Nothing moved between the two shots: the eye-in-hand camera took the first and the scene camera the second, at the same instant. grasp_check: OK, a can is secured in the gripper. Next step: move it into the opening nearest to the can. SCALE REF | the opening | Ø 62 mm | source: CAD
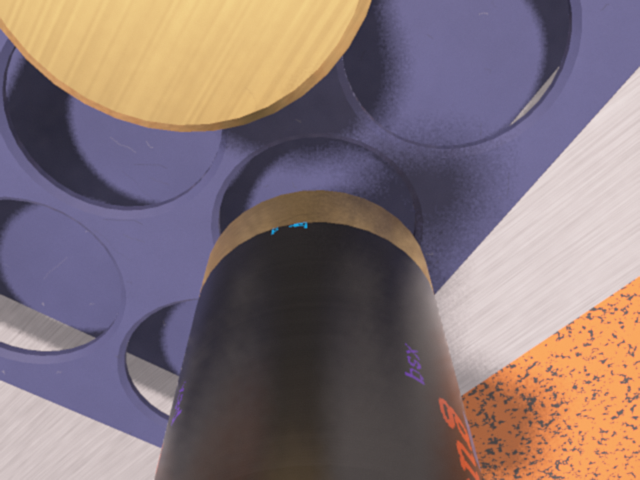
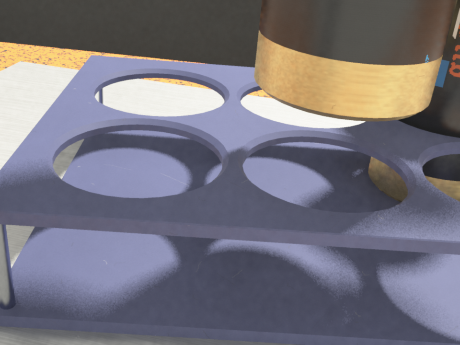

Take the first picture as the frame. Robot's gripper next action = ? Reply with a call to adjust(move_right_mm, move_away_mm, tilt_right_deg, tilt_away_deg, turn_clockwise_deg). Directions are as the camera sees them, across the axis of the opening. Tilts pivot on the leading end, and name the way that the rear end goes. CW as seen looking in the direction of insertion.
adjust(0.1, 0.4, 0, 0, 0)
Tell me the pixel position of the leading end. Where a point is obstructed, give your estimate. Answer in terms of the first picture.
(316, 285)
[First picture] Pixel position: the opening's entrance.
(317, 232)
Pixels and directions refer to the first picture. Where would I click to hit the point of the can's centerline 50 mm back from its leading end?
(317, 419)
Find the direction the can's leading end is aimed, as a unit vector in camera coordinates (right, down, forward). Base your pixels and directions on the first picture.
[-0.01, -0.51, 0.86]
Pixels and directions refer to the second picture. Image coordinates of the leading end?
(339, 89)
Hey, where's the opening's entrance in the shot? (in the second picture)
(325, 165)
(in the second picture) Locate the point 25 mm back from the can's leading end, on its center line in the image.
(352, 17)
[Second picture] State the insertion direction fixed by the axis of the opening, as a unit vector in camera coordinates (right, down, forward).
[-0.08, 0.88, 0.46]
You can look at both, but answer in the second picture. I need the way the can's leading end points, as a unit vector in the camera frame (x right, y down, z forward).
[-0.08, 0.88, 0.47]
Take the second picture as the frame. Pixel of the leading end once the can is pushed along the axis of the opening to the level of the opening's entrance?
(326, 165)
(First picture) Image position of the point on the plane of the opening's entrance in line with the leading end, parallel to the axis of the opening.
(316, 231)
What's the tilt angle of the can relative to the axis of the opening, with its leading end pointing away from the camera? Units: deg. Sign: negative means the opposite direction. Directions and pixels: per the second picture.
0
